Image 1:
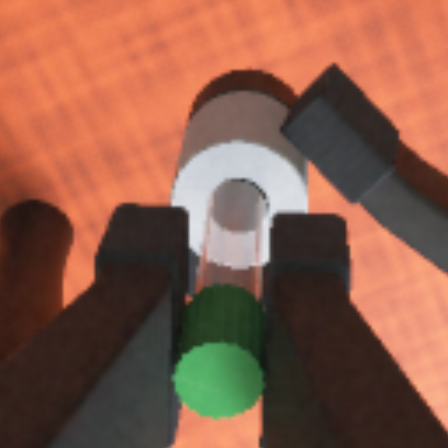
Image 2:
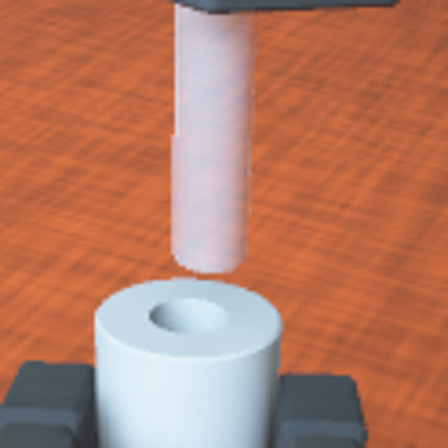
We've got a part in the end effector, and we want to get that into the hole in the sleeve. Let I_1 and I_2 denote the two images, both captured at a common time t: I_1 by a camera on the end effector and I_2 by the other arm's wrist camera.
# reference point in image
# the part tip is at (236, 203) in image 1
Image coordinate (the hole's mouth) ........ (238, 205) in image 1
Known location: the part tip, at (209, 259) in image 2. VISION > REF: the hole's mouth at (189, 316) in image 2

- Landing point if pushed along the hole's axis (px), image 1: (238, 187)
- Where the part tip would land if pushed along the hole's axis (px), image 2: (208, 308)
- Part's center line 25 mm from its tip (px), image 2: (215, 34)
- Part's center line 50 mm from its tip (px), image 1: (219, 376)
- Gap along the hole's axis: 6.2 mm

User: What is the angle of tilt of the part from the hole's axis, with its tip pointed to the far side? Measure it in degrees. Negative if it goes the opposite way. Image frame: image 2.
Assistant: +1
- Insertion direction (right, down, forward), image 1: [0.01, -0.49, 0.87]
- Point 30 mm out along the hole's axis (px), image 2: (195, 50)

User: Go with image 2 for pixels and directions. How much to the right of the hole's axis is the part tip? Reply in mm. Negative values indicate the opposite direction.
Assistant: +2.2

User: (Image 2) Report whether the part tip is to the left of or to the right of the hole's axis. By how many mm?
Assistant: Right, 2.2 mm
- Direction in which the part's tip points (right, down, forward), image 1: [0.00, -0.50, 0.87]
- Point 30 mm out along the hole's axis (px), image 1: (229, 292)

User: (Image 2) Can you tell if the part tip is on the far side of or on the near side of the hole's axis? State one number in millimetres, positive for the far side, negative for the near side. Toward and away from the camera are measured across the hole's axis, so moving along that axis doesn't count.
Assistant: +2.1
